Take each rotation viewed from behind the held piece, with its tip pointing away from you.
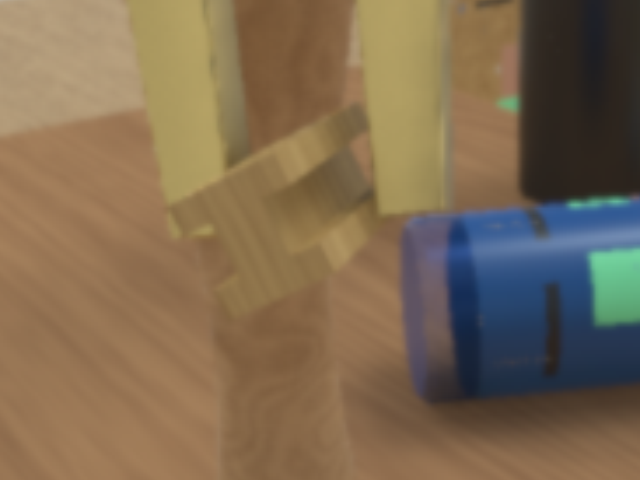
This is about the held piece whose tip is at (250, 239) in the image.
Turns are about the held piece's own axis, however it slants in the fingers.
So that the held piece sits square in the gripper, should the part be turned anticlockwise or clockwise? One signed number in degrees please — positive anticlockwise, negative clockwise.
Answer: 19
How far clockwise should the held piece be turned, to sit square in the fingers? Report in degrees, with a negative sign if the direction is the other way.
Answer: -19
